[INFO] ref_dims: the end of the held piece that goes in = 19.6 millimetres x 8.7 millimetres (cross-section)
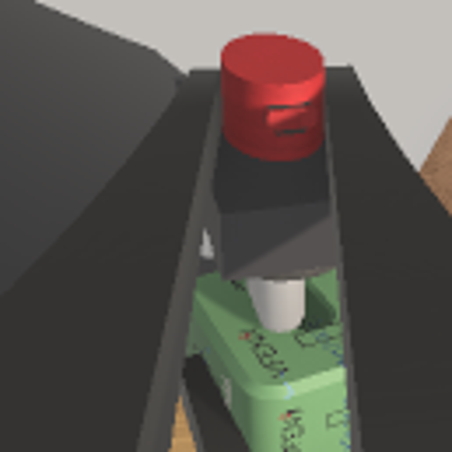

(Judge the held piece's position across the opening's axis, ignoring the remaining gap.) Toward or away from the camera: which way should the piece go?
Away from the camera
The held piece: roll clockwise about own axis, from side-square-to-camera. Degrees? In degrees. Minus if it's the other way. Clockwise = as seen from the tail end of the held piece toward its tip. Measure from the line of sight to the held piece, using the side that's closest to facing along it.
-13
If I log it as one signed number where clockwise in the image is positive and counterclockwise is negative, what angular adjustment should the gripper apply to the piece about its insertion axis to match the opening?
-11°
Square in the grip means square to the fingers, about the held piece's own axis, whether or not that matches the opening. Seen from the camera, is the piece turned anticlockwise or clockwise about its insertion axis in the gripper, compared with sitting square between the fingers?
Anticlockwise
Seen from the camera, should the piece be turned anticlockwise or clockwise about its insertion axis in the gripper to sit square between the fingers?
Clockwise
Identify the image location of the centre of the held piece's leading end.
[274, 305]
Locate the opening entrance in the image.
[295, 299]
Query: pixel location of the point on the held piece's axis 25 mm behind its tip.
[273, 206]
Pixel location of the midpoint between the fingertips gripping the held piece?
[272, 88]
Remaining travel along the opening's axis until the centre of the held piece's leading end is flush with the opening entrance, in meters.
0.0010 m
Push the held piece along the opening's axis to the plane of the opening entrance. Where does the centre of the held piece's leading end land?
[274, 309]
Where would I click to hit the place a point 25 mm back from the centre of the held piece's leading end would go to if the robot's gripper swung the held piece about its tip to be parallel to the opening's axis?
[273, 207]
